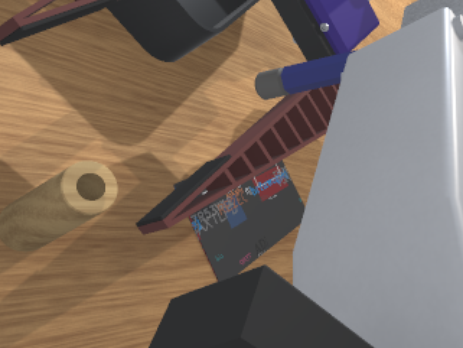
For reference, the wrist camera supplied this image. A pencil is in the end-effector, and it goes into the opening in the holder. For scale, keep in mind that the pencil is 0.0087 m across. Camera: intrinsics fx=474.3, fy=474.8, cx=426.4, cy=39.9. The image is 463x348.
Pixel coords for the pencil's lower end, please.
[260, 86]
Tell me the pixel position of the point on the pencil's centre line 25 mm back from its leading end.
[337, 69]
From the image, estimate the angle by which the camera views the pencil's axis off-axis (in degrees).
65°
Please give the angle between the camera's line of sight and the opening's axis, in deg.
39°
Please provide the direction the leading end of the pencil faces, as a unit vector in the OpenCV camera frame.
[-0.97, 0.22, 0.09]
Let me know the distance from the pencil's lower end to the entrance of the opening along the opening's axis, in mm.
75.2 mm
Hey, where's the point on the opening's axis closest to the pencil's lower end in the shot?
[259, 86]
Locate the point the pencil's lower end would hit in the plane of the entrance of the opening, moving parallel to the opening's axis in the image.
[92, 186]
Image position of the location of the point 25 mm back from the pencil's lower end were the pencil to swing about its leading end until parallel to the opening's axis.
[325, 48]
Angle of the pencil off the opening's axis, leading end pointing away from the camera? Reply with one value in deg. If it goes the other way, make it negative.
-6
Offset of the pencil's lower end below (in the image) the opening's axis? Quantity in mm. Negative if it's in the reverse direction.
0.3
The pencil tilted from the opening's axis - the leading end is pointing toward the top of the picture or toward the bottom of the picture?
up
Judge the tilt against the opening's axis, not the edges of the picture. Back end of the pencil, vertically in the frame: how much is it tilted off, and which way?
17°, down
